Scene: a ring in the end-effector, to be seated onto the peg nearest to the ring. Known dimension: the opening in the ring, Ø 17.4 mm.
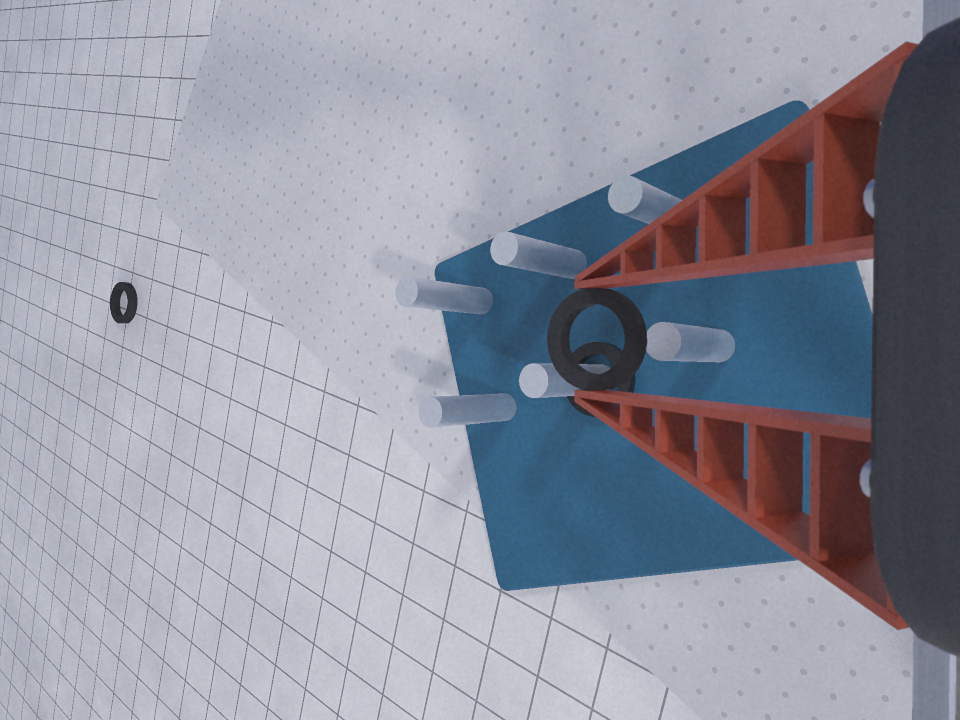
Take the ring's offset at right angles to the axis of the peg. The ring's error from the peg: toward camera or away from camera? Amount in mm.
Away from camera, 8.2 mm.
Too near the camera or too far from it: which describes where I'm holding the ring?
Too far from it.
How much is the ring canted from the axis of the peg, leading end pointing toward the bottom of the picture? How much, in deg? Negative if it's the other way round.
-2
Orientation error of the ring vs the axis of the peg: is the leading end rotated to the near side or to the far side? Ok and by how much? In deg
far side, 1 deg
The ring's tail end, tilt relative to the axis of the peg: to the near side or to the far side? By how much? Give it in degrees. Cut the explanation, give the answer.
near side, 1 deg
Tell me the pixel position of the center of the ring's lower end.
(599,339)
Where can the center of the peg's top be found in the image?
(662,341)
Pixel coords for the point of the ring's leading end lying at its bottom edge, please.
(596,389)
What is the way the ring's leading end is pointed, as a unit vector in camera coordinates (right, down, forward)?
[0.59, -0.02, 0.81]
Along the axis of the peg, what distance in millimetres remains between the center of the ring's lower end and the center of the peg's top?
19.3 mm
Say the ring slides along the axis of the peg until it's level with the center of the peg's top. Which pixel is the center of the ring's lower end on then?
(633,341)
